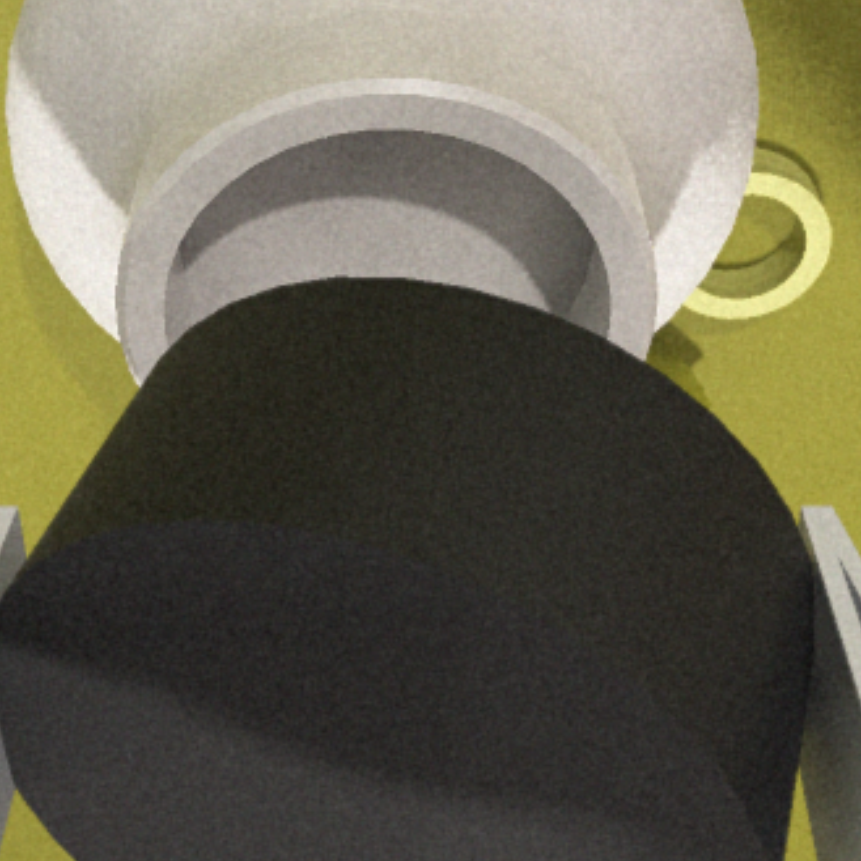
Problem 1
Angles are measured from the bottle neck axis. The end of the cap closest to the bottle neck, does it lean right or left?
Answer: It leans right.

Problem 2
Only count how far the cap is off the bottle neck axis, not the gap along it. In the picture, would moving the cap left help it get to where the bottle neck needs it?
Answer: Yes

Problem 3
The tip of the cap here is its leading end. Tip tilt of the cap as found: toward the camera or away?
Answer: As found, the tip is tilted 4° toward the camera.

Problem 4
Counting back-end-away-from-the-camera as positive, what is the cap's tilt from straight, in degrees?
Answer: 4 degrees

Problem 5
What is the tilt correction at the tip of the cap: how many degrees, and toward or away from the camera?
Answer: 4° away from the camera
